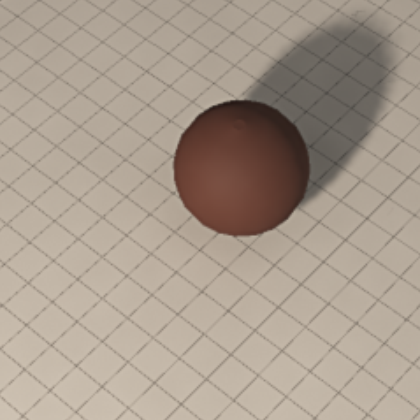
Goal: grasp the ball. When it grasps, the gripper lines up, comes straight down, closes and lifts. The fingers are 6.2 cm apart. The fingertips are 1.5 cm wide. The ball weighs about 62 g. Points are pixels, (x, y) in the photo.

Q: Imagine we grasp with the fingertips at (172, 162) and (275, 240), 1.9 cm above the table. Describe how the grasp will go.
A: It's held firmly, and lifts cleanly.
